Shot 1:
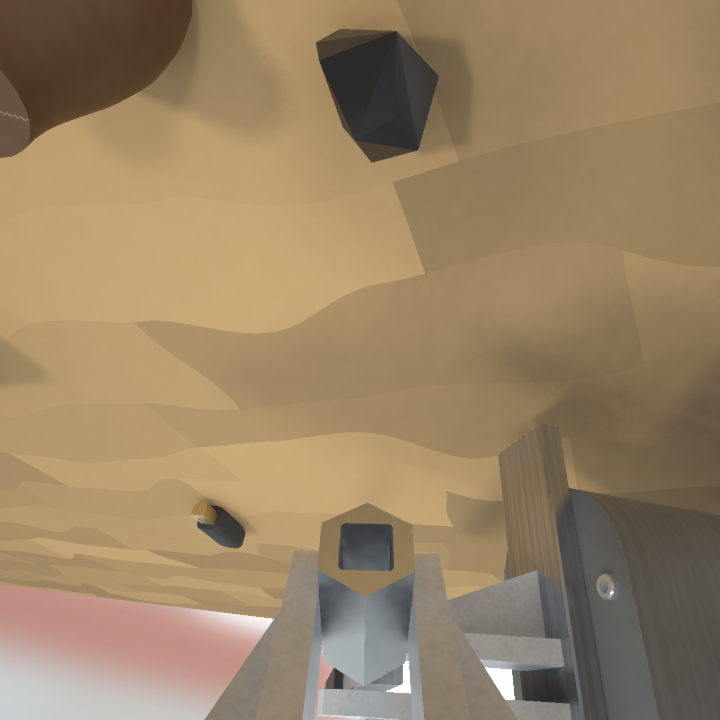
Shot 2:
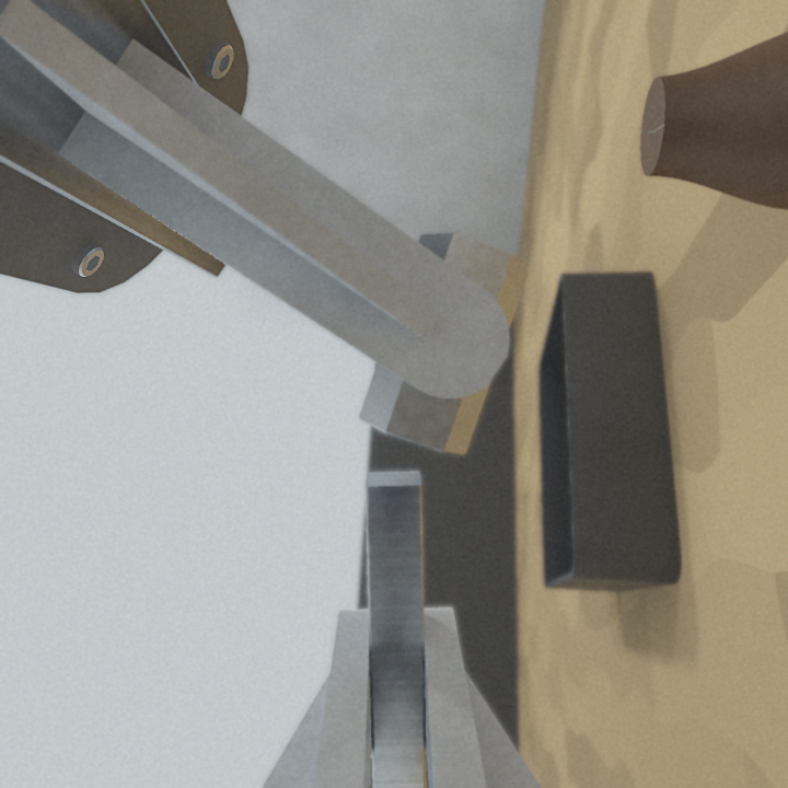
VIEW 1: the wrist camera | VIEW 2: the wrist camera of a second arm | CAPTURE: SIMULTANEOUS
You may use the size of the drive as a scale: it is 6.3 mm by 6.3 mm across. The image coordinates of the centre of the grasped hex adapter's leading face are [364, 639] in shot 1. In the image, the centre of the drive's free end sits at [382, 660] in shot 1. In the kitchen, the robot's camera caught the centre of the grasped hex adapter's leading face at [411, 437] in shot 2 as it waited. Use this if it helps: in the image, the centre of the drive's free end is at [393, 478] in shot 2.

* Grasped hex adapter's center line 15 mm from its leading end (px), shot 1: [365, 582]
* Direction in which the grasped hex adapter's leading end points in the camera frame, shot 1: [0.00, 0.80, 0.60]
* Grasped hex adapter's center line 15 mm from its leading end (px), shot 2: [453, 317]
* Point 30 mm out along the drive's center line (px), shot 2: [387, 207]
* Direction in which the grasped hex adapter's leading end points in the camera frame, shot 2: [-0.32, 0.95, 0.03]
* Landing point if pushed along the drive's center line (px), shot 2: [412, 470]
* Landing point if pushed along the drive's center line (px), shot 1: [362, 642]
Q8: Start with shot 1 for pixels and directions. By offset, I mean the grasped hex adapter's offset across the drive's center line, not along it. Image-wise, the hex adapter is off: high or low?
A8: High
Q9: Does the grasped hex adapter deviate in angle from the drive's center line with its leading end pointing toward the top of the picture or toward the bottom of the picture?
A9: Down
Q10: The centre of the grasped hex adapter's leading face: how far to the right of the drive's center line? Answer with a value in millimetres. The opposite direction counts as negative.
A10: -3.1
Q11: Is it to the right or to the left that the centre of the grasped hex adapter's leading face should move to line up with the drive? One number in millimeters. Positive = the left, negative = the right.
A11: -3.1
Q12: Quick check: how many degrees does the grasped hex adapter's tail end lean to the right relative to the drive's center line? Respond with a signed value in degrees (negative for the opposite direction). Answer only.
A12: -4
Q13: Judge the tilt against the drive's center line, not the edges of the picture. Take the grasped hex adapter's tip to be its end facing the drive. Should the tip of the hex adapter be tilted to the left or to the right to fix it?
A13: The tip should be tilted to the left.
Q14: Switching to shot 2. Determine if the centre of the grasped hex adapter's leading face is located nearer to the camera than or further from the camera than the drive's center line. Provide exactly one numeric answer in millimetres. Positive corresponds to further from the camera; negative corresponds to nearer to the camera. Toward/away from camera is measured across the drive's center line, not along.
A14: +3.2
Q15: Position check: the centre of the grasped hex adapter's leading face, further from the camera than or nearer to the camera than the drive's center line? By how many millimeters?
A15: 3.2 mm further
